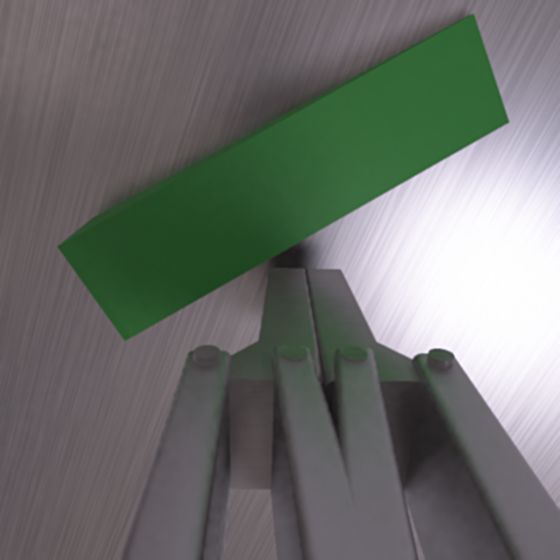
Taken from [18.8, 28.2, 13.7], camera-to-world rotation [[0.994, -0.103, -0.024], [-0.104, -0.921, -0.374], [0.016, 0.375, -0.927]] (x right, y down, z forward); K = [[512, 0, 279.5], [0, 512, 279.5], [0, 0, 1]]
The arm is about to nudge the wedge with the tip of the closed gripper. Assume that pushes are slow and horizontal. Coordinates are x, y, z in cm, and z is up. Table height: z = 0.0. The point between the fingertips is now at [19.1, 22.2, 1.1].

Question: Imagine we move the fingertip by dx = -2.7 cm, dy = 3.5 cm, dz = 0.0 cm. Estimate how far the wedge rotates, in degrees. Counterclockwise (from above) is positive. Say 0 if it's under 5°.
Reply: -29

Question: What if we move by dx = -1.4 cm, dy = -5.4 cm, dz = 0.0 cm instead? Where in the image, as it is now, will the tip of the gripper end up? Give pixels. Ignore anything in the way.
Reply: [274, 468]

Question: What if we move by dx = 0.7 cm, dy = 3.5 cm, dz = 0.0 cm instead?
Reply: [319, 180]
